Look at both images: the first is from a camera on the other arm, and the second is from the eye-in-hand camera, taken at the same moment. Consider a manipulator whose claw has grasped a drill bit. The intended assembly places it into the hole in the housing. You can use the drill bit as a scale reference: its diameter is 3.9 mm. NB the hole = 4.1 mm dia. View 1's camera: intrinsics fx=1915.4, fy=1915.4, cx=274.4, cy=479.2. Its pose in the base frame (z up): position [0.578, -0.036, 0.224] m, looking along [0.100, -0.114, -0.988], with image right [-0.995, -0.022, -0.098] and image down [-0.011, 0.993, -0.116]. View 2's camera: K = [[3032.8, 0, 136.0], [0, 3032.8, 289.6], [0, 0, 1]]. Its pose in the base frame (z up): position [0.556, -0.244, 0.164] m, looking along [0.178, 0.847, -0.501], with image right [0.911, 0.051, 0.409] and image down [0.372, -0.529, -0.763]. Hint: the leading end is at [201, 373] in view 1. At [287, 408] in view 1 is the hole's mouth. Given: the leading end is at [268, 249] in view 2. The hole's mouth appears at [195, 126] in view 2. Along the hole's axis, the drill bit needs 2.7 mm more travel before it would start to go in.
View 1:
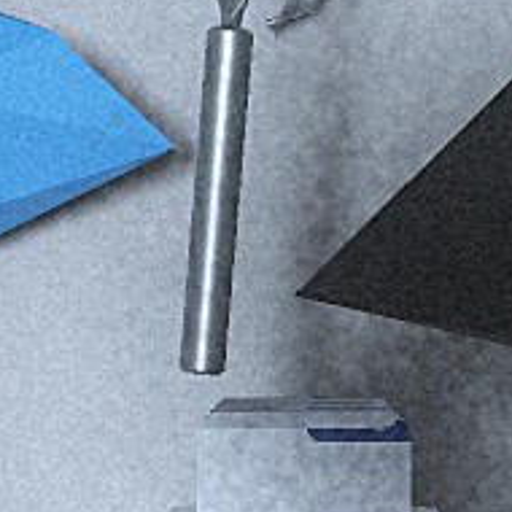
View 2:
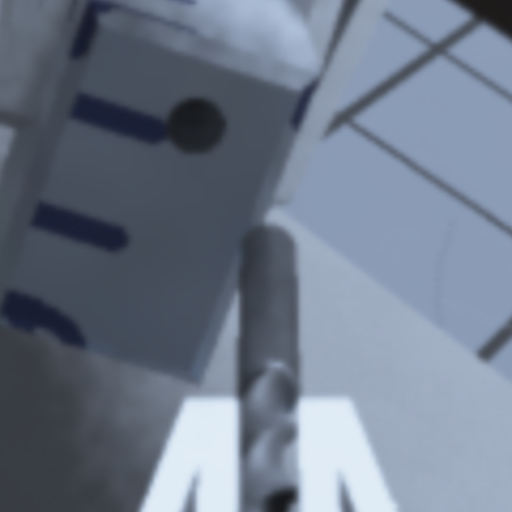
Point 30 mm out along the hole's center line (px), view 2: [222, 280]
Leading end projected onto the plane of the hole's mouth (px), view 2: [265, 236]
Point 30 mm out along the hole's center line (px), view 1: [288, 37]
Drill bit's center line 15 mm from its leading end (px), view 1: [216, 196]
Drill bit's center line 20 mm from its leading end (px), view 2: [268, 344]
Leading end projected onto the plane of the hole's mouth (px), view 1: [201, 404]

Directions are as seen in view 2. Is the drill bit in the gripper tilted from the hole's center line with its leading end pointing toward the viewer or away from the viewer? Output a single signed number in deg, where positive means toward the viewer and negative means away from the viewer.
-4

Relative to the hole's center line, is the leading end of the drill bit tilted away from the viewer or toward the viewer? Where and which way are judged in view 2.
Away

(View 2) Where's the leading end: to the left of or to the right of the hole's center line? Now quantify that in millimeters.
3 mm right

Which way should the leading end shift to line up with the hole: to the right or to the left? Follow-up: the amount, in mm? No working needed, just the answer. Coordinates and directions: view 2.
3 mm left
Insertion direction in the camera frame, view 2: [-0.03, -0.36, 0.93]

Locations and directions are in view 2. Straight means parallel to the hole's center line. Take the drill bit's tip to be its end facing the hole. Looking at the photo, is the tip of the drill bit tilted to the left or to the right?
To the right.

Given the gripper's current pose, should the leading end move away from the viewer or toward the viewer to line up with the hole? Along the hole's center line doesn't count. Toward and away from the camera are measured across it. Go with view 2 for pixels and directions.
Toward
